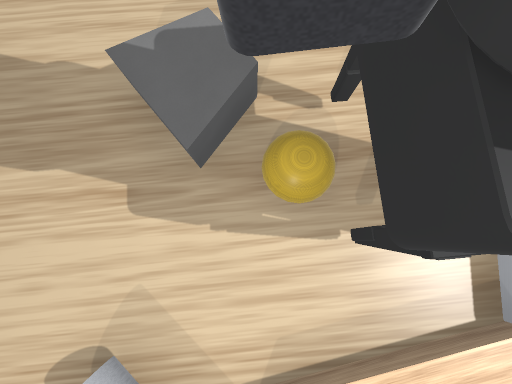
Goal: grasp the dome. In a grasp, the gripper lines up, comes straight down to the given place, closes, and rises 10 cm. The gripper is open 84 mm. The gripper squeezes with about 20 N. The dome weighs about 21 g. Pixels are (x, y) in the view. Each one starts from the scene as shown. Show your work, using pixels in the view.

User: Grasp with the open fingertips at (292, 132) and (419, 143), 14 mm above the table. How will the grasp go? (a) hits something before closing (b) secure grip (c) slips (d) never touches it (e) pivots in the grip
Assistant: Way in: a finger hits the dome at (292, 136).
Answer: a

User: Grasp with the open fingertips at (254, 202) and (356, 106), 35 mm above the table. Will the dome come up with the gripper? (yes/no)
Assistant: Way in: clear.
Between the pads: nothing. They close 9 mm short of it.
Answer: no
